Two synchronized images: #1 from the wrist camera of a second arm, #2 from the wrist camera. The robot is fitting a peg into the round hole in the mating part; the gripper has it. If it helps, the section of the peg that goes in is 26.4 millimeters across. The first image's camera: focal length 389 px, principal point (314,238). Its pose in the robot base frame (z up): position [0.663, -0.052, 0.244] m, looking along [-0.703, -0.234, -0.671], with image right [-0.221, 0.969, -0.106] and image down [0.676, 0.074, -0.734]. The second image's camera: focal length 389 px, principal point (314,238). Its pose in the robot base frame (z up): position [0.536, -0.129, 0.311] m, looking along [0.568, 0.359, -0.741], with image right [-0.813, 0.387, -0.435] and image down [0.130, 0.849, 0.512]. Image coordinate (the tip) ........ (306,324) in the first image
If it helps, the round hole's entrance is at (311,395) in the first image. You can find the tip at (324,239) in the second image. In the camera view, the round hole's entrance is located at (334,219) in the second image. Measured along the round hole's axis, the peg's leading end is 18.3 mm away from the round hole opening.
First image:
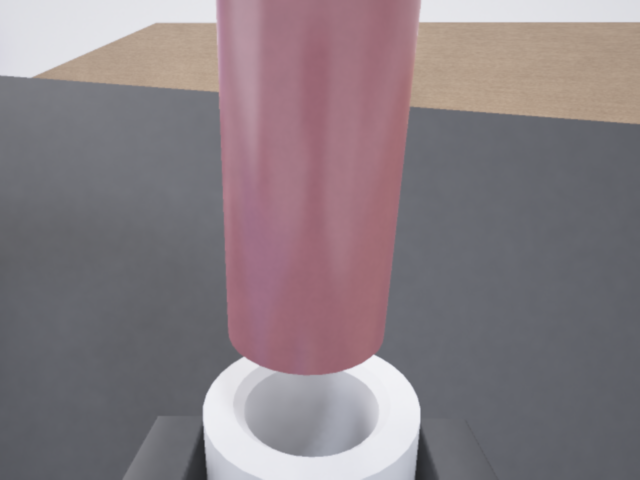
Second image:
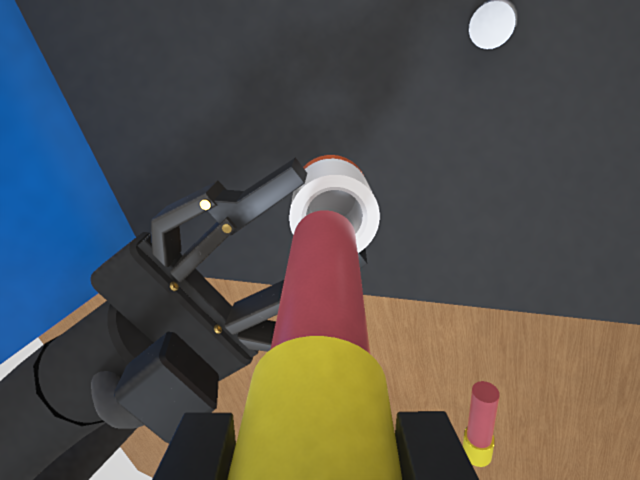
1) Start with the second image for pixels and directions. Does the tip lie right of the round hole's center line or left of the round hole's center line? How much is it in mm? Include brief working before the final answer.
Tip at (324,239), round hole at (334,219)
Gap along the axis ≈ 18.3 mm
Pushed straight in, it lands at (323,224)
Its miss has a component of 11.4 px left
Scale that way ≈ 2.15 px/mm
Offset = 11.4 / 2.15 = 5.3 mm
Answer: Left, 5.3 mm
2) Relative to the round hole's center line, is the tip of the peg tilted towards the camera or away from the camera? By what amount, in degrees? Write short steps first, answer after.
Tip at (324,239)
50 mm back along its center line: (321,312)
If it were straight, that would be at (328,303)
The difference has a component of 8.5 px away from the camera
At about 2.79 px/mm, that's 8.5 / 2.79 = 3.0 mm
Its back end leans asin(3.0 / 50) = 3° that way, so its tip points towards the camera
Answer: Towards, 3°
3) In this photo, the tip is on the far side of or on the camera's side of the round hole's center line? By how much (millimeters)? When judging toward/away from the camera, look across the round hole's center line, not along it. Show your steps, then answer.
The second image: tip at (324,239), round hole at (334,219)
The first image: tip at (306,324), round hole at (311,395)
Let g be the gap along the axis, d the offset away from the second image's camera, and s the offset to the right in the second image
s ≈ -5.3 mm
In the second image it looks 7.9 mm out along the axis: 0.35 g + 0.94 d + 0.04 s = 7.9
In the first image it looks 11.3 mm out along the axis: 0.8 g - 0.3 d + 0.52 s = 11.3
Solving: g = 18.3 mm, d = 1.8 mm
Answer: Far side, 1.8 mm
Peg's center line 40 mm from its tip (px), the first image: (315,74)
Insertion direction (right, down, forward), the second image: [0.00, -0.39, 0.92]
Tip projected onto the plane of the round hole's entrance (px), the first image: (305,414)
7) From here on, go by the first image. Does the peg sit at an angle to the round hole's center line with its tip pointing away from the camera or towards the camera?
Away
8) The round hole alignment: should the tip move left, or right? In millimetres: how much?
Right, 1.1 mm
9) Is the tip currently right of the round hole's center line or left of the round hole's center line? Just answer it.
Left
